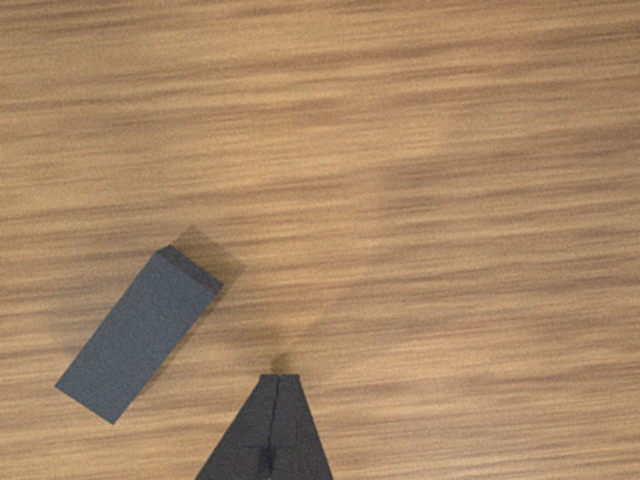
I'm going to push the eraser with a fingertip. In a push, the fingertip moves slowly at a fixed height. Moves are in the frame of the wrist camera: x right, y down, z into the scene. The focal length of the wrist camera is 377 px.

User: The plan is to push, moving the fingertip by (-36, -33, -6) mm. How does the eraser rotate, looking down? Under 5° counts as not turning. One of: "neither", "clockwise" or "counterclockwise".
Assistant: counterclockwise

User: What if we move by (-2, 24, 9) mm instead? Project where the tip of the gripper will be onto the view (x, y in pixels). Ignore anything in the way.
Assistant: (276, 445)
